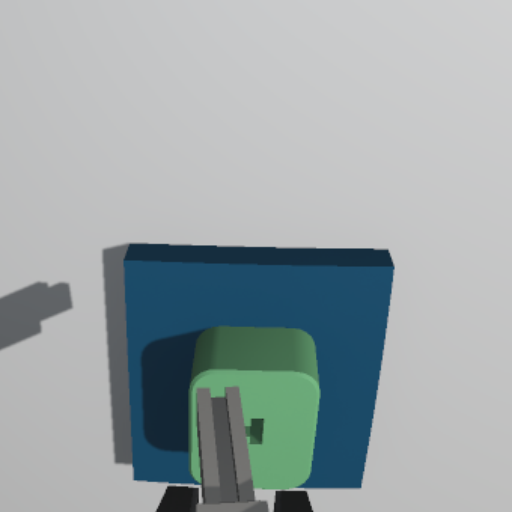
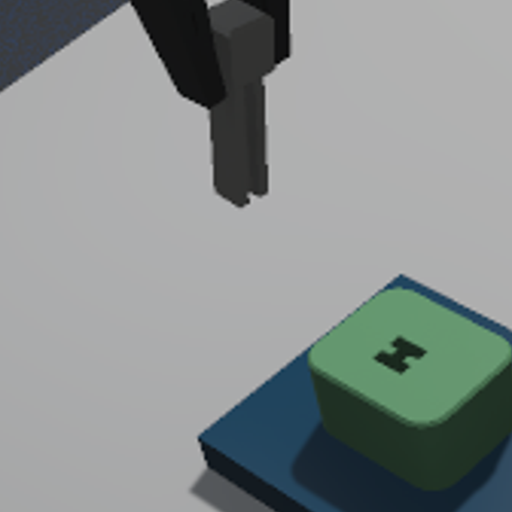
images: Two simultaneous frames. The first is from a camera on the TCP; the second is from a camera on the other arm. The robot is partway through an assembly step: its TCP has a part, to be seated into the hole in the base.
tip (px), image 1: (217, 402)
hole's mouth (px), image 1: (245, 431)
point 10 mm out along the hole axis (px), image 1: (244, 457)
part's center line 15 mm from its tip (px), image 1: (223, 457)
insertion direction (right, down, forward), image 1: [0.13, -0.30, 0.95]
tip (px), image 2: (241, 192)
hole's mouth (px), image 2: (399, 354)
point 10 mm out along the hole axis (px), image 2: (393, 321)
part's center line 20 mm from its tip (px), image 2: (237, 114)
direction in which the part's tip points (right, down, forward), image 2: [-0.08, 0.74, 0.67]
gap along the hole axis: 34.1 mm
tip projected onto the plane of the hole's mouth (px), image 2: (271, 308)
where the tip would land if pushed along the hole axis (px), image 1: (225, 315)

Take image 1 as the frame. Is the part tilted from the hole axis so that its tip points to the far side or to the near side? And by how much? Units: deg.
5 deg to the near side

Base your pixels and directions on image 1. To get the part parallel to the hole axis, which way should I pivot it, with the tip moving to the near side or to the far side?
far side

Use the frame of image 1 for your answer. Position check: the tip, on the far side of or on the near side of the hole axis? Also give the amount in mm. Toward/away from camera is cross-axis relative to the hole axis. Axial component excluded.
35.3 mm to the near side

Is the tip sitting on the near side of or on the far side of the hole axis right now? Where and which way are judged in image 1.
near side

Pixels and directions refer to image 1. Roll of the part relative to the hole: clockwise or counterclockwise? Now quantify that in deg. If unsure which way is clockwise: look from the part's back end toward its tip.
0 deg

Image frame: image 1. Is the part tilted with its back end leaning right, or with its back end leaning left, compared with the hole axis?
right

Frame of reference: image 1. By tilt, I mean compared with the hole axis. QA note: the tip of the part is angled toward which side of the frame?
Left

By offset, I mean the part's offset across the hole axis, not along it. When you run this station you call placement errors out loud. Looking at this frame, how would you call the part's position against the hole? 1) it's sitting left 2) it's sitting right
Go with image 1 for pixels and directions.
1

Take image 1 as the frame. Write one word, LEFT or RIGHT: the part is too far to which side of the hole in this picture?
LEFT

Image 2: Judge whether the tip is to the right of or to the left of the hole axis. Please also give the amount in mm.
26.1 mm left

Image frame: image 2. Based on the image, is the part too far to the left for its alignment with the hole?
Yes
